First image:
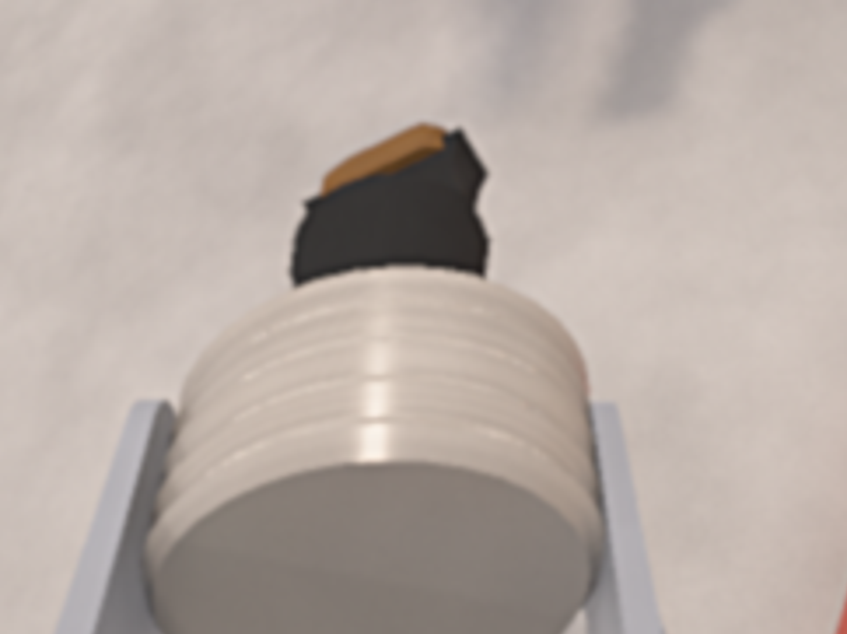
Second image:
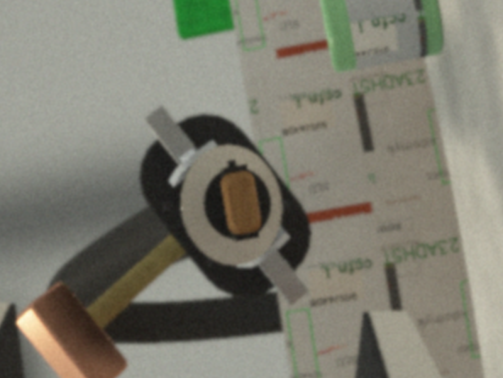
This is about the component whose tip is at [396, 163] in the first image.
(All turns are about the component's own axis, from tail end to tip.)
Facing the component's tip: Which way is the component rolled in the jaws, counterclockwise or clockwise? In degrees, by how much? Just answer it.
clockwise, 29°
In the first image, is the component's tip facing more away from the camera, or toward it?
away
